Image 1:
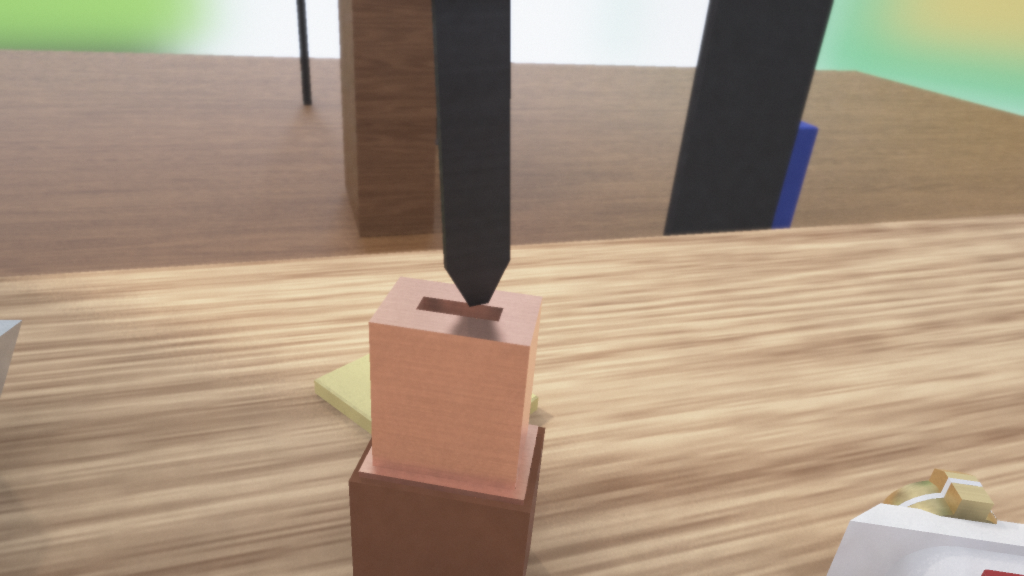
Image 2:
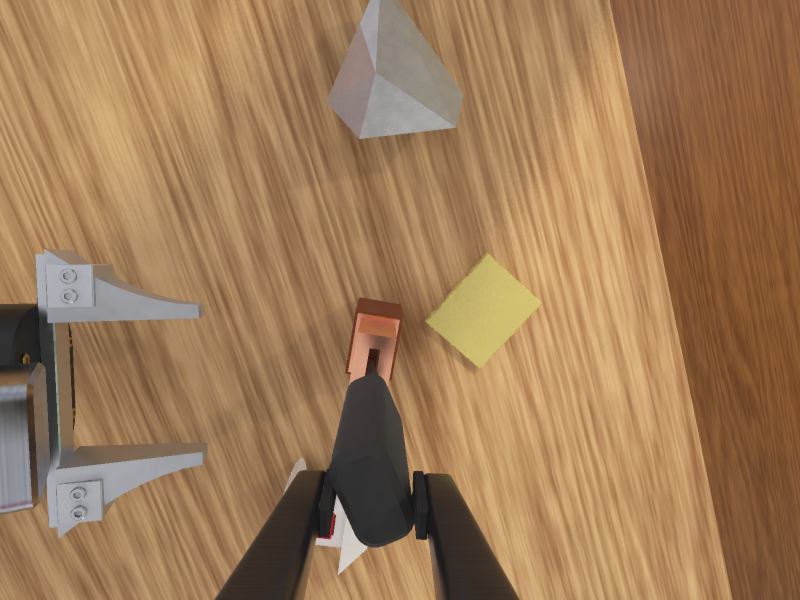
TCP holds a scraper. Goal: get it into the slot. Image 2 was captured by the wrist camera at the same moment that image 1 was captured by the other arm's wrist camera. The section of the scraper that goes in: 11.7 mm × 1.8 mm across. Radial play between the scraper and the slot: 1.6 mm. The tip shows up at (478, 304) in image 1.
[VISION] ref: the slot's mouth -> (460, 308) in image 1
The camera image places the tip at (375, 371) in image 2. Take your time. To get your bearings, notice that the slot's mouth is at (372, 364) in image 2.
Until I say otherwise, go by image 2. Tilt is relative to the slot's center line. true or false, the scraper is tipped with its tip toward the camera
false
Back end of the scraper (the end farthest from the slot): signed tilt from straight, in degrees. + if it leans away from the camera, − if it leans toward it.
-4°
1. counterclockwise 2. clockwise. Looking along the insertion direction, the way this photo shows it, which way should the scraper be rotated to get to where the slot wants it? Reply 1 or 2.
2
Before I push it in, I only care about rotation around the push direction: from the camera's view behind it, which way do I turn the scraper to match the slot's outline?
Clockwise
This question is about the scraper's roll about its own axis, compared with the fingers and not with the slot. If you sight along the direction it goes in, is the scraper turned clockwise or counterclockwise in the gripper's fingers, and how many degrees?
Counterclockwise, 25 degrees
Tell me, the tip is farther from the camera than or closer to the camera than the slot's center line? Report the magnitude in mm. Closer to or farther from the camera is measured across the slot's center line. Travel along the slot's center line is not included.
3.0 mm farther
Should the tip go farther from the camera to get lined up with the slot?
No
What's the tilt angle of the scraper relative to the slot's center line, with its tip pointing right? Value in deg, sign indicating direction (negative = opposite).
0
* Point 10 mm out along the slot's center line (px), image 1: (462, 257)
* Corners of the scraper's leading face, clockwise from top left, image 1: (468, 304), (486, 301), (488, 303), (469, 307)
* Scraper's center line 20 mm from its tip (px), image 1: (476, 198)
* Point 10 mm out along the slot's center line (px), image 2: (371, 371)
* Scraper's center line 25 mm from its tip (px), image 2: (375, 386)
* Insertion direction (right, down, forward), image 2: [-0.03, -0.17, 0.98]
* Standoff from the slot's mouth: 0.3 mm
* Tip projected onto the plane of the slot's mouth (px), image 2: (375, 371)
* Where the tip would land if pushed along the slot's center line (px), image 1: (478, 305)
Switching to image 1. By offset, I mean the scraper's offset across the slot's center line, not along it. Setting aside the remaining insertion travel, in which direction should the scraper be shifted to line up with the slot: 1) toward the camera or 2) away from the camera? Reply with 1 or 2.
1
